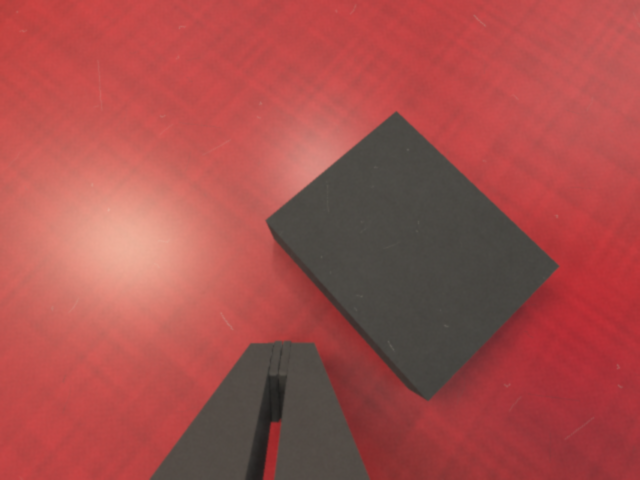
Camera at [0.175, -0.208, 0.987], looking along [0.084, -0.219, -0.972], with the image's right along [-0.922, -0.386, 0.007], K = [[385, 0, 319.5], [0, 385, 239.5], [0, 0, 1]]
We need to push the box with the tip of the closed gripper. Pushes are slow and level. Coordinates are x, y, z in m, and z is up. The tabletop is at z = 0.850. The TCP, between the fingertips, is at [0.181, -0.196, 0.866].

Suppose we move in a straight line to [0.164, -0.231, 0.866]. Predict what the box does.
It slides along with almost no turn.

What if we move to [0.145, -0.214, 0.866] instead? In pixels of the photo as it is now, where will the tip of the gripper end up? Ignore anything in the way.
[418, 351]

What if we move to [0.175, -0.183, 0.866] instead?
[282, 412]
